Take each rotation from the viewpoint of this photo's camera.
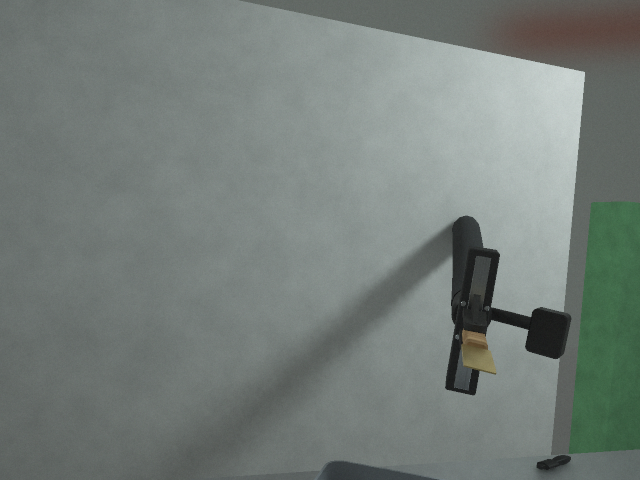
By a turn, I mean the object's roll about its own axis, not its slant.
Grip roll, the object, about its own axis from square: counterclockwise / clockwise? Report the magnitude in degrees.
2.9 deg clockwise

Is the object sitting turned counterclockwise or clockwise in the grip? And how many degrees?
2.9 deg clockwise
